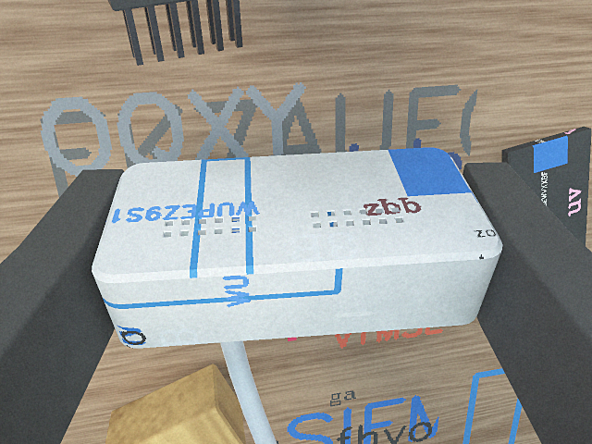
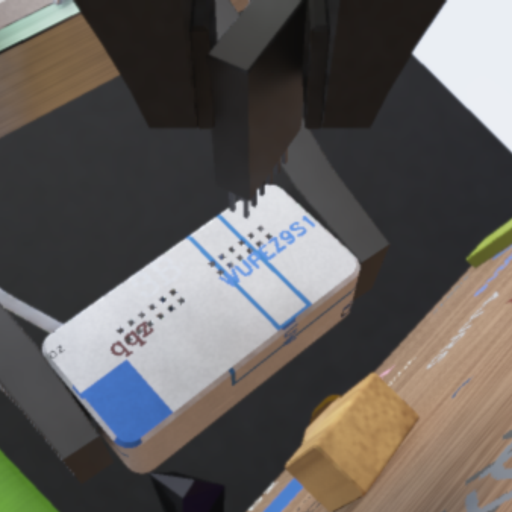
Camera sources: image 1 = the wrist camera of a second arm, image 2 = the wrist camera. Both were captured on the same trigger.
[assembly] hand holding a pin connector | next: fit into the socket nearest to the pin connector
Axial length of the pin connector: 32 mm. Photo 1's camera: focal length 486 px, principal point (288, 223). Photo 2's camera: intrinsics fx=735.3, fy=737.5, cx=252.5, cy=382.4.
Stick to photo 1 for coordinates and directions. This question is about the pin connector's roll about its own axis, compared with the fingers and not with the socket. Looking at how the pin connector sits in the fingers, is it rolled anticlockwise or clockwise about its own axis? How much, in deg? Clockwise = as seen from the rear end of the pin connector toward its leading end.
30° clockwise
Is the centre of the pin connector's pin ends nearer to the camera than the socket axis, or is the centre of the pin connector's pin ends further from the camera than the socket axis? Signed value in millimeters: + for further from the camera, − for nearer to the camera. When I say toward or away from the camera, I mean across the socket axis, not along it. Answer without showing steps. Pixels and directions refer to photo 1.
5
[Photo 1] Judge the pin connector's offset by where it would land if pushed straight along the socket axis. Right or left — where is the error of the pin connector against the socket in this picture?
Right
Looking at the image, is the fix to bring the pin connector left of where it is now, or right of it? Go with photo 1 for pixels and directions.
The fix is to bring it left.
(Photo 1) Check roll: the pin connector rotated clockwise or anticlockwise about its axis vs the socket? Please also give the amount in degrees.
19° anticlockwise
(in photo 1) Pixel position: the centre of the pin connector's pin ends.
(188, 51)
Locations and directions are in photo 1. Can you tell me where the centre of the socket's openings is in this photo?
(210, 225)
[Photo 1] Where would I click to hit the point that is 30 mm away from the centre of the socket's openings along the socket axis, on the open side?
(178, 23)
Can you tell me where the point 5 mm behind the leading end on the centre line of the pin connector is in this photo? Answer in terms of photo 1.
(182, 10)
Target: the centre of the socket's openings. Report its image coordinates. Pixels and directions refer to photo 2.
(240, 250)
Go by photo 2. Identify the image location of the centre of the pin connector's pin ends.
(259, 185)
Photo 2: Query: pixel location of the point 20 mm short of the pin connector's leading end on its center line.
(259, 93)
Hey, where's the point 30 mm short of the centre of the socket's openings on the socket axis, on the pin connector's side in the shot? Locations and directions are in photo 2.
(237, 144)
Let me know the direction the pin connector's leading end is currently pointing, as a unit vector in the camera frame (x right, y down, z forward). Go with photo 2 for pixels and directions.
[0.01, 0.40, 0.92]
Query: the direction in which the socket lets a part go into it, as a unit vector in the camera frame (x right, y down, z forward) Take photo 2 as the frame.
[0.01, 0.40, 0.92]
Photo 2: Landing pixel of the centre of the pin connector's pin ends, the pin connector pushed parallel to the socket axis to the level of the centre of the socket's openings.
(258, 267)
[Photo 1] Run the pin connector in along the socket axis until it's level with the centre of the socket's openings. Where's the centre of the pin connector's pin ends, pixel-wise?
(211, 203)
